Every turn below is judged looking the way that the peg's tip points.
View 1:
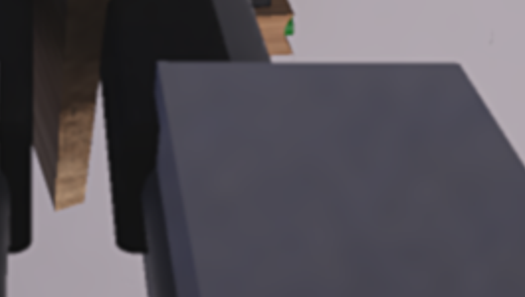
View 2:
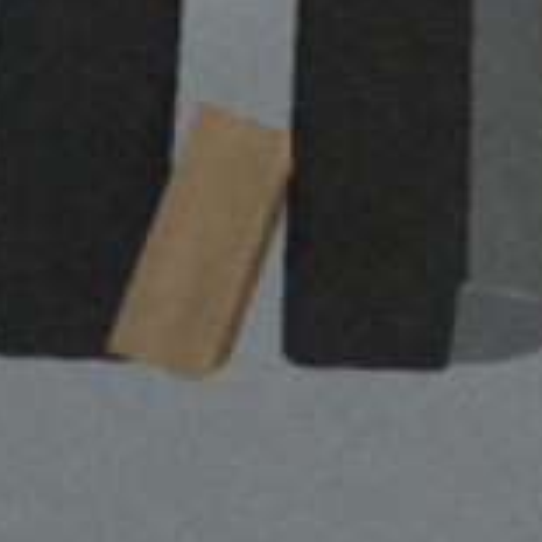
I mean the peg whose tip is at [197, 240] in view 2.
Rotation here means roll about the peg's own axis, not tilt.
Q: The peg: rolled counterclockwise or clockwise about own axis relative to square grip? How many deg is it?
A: counterclockwise, 18°
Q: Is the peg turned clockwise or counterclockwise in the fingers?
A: counterclockwise
